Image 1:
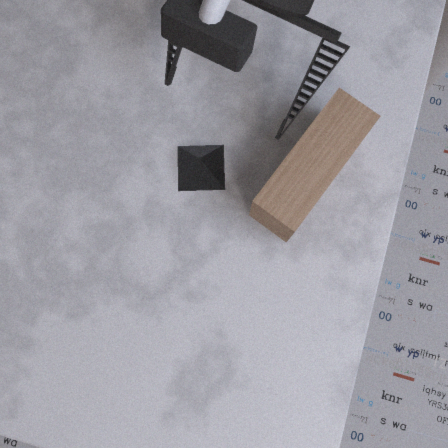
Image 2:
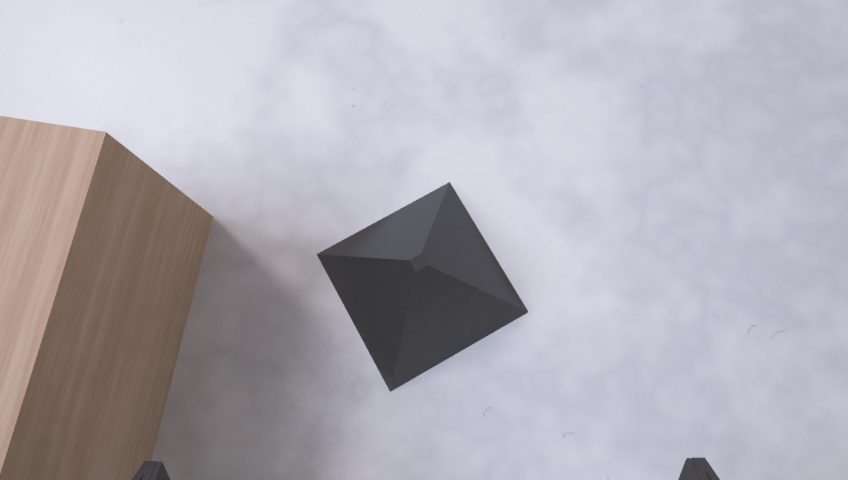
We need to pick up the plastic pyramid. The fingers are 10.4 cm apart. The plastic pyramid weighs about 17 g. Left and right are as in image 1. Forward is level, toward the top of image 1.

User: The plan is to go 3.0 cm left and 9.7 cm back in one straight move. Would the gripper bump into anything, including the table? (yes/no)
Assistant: yes
